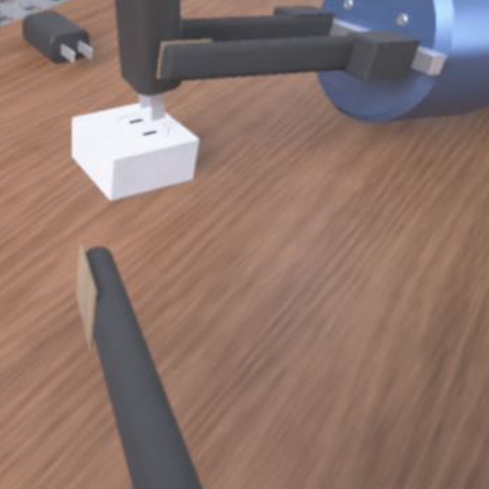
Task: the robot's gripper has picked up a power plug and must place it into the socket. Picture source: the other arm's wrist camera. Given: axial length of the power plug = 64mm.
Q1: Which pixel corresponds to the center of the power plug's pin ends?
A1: [152, 113]
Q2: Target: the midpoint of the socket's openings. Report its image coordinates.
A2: [142, 127]
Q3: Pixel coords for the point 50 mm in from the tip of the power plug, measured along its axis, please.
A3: [147, 10]
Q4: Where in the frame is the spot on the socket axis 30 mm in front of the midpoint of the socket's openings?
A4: [148, 67]
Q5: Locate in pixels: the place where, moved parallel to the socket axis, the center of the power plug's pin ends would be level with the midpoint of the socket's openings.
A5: [151, 125]
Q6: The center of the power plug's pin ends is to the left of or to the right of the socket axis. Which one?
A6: right
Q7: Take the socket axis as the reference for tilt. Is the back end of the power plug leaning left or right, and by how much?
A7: Left, 8°
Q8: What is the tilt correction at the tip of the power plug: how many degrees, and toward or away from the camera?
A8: 4° toward the camera
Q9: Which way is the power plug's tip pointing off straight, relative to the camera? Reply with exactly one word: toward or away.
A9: away
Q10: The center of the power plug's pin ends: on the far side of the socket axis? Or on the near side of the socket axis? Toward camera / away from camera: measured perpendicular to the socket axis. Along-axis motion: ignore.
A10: far side
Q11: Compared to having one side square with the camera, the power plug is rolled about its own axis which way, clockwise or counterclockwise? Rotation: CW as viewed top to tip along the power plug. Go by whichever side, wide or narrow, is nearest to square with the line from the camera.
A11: counterclockwise
